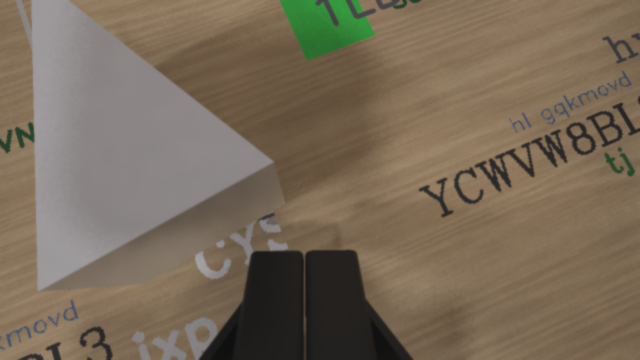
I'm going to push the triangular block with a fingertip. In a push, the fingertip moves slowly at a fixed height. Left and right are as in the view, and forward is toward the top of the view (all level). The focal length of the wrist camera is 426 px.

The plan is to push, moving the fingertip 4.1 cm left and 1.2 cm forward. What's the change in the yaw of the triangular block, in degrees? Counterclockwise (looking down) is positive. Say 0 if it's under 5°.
-30
